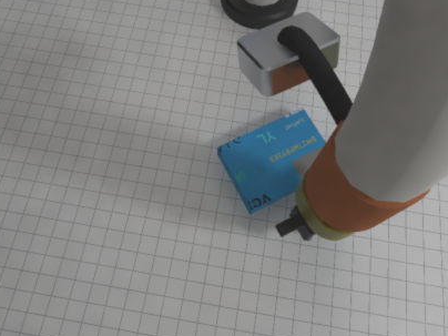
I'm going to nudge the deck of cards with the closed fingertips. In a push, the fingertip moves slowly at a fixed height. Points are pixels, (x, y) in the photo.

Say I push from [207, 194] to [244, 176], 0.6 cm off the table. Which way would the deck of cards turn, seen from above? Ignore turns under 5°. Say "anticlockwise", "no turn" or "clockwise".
no turn
